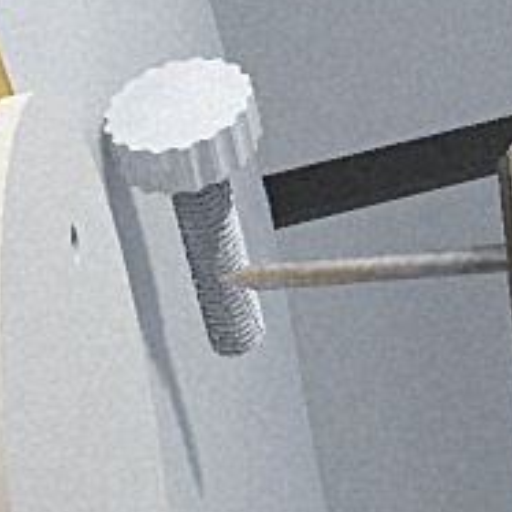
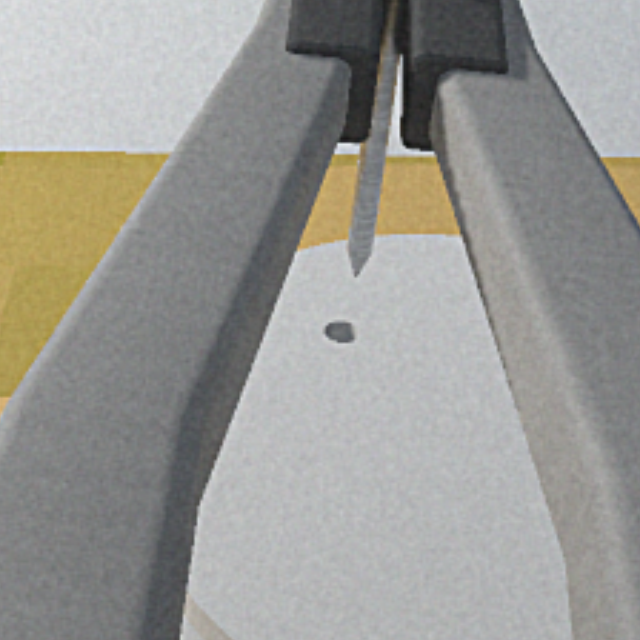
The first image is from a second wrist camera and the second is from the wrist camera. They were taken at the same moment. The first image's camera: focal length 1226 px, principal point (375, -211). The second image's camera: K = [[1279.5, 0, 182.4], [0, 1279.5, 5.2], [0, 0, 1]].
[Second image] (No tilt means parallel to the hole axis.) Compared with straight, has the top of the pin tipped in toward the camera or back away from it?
It has tipped 11 degrees in toward the camera.
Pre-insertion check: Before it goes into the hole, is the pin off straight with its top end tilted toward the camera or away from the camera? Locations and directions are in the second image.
Its top end is tilted 11° toward the camera.
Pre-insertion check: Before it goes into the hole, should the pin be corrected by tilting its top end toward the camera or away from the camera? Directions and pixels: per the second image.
Its top end should be tilted 11° away from the camera.
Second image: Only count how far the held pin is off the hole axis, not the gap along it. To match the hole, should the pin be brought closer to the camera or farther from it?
Farther
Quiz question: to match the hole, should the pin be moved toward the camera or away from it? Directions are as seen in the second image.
Away from it
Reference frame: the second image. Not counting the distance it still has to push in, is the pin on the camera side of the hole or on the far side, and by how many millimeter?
On the camera side, 11.5 mm.
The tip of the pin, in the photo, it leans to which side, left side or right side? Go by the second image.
left
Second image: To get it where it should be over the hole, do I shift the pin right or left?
left
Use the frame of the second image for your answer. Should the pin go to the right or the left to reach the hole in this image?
The left
